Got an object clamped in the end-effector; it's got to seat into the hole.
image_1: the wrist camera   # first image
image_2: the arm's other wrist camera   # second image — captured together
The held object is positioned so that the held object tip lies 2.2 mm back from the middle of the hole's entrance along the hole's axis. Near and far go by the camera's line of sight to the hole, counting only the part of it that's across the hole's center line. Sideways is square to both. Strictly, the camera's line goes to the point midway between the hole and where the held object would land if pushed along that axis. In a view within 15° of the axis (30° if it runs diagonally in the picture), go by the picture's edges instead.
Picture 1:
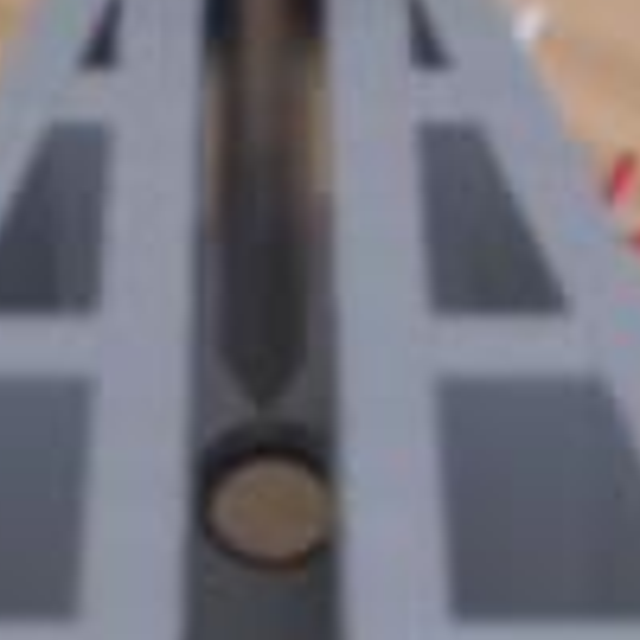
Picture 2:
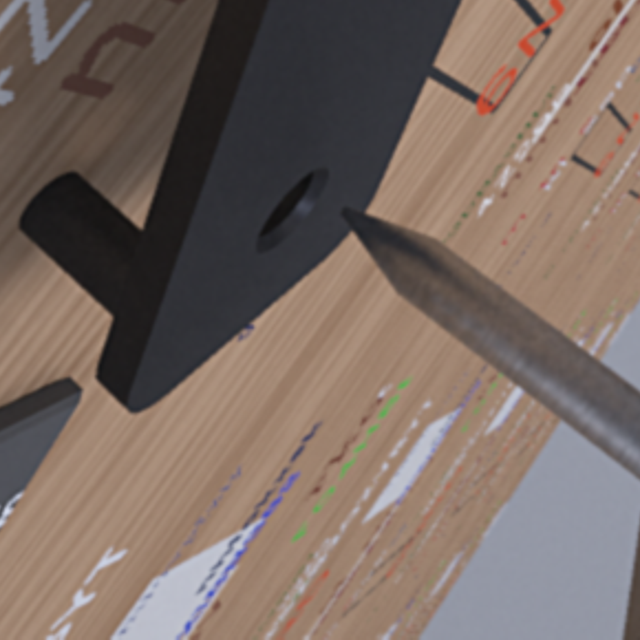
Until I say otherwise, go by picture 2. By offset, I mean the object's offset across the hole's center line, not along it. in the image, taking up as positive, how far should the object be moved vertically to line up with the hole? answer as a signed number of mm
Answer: -2 mm

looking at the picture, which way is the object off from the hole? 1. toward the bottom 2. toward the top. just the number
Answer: 2

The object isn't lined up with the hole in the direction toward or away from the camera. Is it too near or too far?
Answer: Too far

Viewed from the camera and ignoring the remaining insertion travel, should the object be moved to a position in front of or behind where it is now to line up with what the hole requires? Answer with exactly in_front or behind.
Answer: in_front

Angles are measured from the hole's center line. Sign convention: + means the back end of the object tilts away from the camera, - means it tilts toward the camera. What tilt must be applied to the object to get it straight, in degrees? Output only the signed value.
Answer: -2.8

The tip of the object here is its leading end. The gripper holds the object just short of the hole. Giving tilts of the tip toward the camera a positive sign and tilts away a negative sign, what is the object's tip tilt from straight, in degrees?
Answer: +2.8°

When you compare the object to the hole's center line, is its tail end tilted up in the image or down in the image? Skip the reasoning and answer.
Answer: up

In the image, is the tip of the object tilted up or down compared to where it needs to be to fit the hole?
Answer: down
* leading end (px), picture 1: [264, 407]
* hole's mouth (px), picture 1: [271, 492]
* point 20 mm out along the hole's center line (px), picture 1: [273, 284]
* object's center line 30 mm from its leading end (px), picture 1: [264, 19]
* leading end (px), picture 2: [343, 210]
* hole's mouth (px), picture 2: [293, 209]
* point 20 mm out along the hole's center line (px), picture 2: [522, 402]
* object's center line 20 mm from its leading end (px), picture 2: [577, 387]
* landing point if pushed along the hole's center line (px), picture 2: [319, 190]
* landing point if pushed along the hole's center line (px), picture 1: [264, 429]
